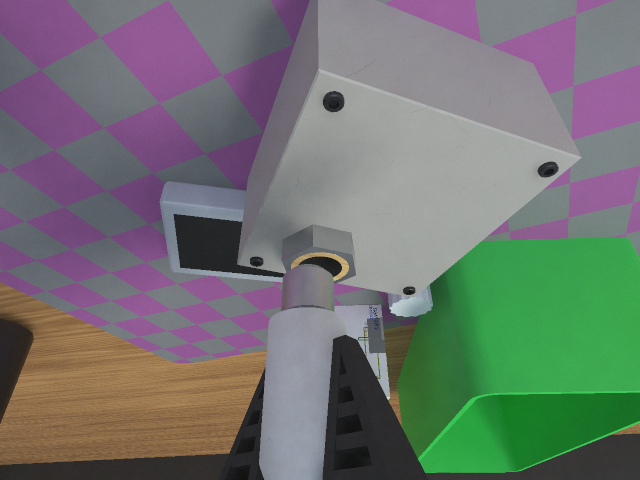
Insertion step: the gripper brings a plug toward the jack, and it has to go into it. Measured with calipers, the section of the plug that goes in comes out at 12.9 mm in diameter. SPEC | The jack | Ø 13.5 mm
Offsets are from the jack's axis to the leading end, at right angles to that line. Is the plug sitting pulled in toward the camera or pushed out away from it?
Pulled in toward the camera, 17 mm.
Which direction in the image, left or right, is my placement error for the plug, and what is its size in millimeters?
Left, 3 mm
